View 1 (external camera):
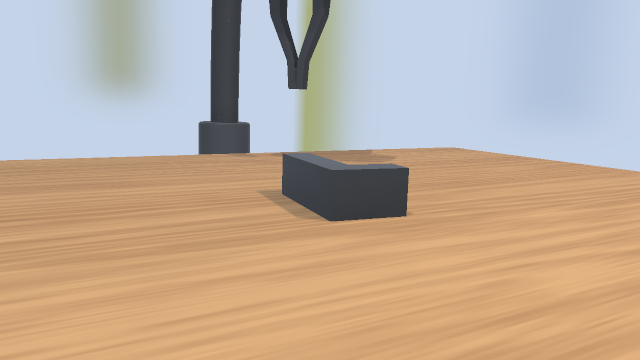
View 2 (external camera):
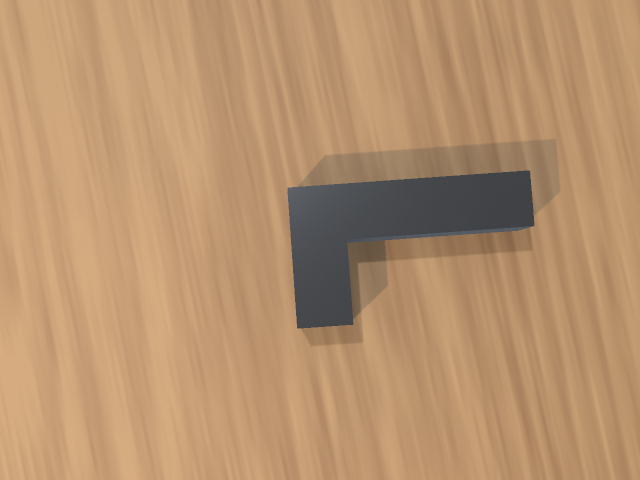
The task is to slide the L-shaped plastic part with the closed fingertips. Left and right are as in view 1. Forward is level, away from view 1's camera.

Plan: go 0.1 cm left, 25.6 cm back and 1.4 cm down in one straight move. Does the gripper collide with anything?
No.
